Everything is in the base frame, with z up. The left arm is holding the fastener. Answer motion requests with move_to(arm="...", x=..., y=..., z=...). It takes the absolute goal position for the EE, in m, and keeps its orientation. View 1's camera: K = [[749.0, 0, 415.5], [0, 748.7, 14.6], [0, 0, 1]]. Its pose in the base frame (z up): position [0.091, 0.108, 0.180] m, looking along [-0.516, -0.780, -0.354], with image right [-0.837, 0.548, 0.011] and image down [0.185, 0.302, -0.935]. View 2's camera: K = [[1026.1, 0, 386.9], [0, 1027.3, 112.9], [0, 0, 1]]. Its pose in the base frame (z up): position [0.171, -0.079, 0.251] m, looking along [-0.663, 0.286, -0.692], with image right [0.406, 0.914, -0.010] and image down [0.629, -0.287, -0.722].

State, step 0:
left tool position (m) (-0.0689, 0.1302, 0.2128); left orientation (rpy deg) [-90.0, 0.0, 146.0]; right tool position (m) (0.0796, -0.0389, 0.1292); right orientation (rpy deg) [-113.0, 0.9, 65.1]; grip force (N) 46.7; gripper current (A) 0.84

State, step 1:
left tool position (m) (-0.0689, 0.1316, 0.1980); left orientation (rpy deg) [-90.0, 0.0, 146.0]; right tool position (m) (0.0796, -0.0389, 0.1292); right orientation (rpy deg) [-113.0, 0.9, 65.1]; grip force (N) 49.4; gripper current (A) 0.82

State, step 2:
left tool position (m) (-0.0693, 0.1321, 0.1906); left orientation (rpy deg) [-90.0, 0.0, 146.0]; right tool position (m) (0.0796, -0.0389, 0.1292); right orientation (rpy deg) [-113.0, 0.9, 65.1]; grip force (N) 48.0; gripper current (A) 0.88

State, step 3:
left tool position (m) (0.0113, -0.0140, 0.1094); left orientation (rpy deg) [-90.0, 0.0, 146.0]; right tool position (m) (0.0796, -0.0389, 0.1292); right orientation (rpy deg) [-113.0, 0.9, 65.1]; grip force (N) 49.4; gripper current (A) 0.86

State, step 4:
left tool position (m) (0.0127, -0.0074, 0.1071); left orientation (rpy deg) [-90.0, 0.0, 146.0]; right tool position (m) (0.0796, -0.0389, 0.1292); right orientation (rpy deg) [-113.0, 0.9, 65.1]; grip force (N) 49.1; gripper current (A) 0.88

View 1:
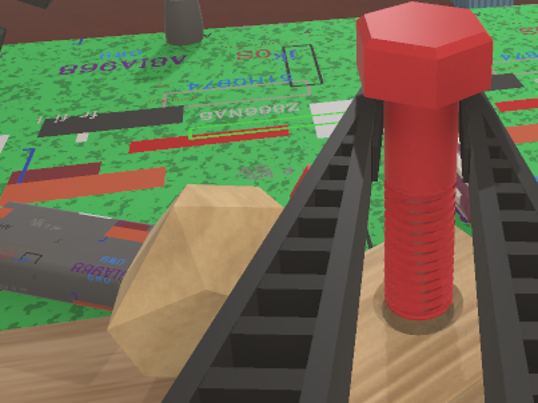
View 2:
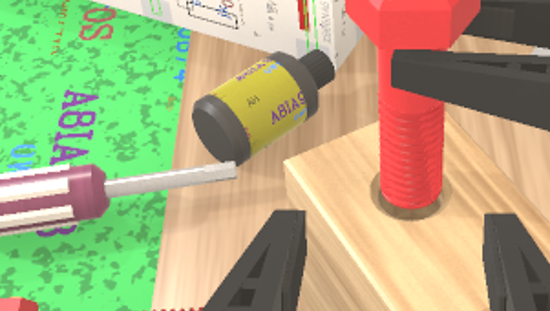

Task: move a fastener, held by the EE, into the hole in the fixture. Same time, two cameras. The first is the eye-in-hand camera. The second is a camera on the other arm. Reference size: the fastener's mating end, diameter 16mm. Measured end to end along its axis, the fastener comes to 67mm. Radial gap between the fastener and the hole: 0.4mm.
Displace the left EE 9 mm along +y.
move_to(arm="left", x=0.0127, y=0.0016, z=0.1071)
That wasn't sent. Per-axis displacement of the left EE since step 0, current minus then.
(0.0816, -0.1376, -0.1057)
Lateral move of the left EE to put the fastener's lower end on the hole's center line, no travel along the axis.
move_to(arm="left", x=0.0127, y=-0.0075, z=0.1071)
